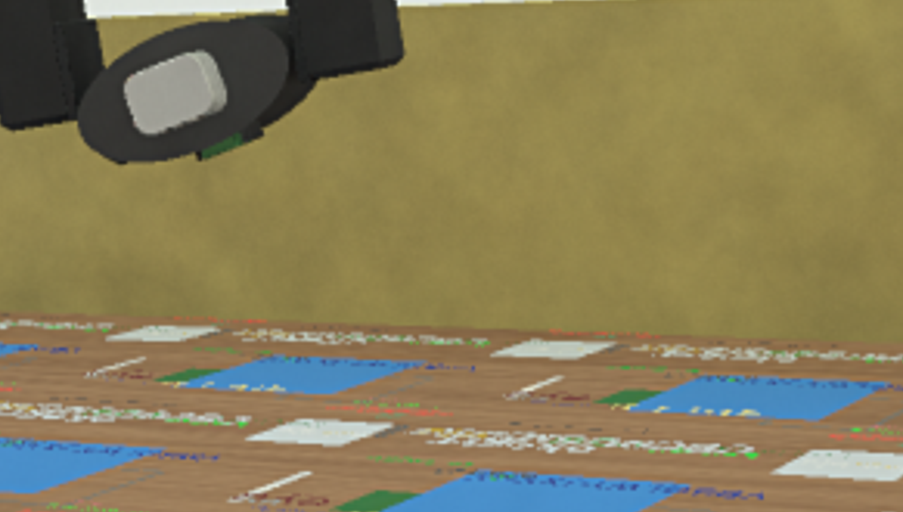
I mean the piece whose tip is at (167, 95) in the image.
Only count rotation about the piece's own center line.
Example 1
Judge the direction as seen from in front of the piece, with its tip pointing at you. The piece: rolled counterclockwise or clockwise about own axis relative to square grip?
counterclockwise
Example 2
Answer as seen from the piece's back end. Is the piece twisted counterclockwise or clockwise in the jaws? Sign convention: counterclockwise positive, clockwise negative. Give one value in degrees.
-12
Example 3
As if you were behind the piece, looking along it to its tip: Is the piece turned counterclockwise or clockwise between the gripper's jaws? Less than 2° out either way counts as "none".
clockwise
